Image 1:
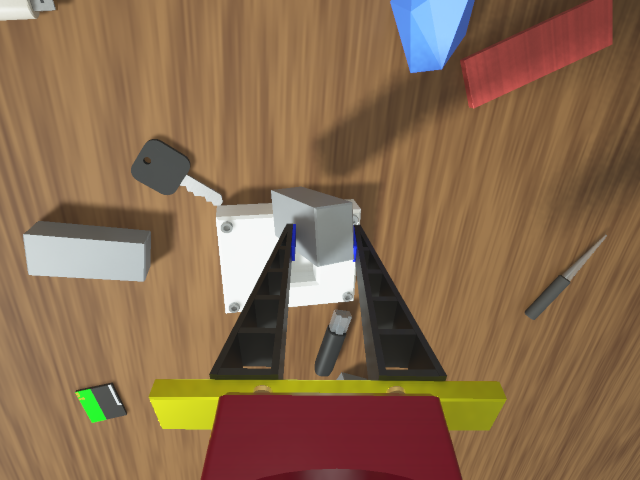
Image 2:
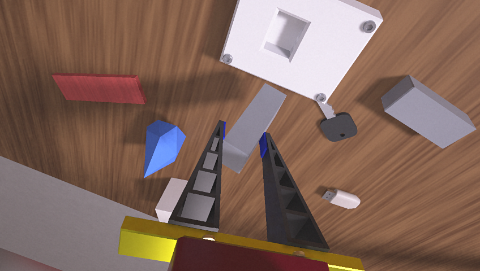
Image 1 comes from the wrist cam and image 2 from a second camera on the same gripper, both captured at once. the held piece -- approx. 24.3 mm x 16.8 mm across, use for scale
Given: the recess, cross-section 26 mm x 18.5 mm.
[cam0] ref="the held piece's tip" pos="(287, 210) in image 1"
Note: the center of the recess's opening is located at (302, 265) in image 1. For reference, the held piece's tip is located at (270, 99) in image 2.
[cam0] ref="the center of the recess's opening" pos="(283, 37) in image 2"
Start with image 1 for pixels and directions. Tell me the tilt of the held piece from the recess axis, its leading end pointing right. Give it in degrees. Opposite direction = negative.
-15
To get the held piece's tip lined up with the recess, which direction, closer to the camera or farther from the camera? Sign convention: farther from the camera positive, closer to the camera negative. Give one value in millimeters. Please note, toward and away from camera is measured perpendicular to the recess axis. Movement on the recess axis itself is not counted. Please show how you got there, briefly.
Image 1: leading end at (287, 210), recess at (302, 265)
Image 2: leading end at (270, 99), recess at (283, 37)
Let g be the gap along the axis, d the offset away from image 1's camera, and s the offset to the right in image 1
s ≈ 1.4 mm
In image 1 it looks -30.3 mm out along the axis: 0.53 g + 0.85 d = -30.3
In image 2 it looks 42.7 mm out along the axis: 0.38 g - 0.92 d + 0.09 s = 42.7
Solving: g = 10.3 mm, d = -42.0 mm
Final answer: 42.0
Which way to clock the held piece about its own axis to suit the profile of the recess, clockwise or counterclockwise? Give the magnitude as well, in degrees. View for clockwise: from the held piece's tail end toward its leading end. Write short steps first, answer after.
Across its leading end, its midline runs from (286, 189) to (289, 231)
Matched to the recess, that would run from (286, 189) to (288, 231)
So it's rolled about 1° counterclockwise
Final answer: 1 deg clockwise
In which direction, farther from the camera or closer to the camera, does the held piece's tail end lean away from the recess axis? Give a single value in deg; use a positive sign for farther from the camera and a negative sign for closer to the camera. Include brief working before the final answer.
Leading end at (287, 210)
50 mm back along its center line: (327, 230)
If it were straight, that would be at (302, 256)
The difference has a component of 14.3 px closer to the camera
At about 2.08 px/mm, that's 14.3 / 2.08 = 6.9 mm
Its tail end leans asin(6.9 / 50) = 8° that way, so its leading end points farther from the camera
Final answer: -8
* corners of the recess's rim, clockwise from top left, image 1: (286, 248), (317, 245), (316, 282), (287, 285)
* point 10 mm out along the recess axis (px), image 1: (305, 274)
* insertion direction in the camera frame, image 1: [-0.19, -0.44, 0.88]
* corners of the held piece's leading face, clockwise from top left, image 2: (266, 83), (285, 94), (275, 114), (257, 104)
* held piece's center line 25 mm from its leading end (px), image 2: (255, 122)
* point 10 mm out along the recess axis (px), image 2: (282, 43)
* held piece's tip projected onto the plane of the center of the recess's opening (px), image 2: (272, 92)
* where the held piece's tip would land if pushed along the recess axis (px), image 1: (285, 203)
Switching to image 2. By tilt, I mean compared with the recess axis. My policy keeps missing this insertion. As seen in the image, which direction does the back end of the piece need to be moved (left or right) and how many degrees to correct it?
Right, 15 degrees
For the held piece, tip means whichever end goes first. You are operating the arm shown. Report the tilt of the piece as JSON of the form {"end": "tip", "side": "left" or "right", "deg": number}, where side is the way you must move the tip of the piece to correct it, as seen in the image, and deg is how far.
{"end": "tip", "side": "left", "deg": 15}
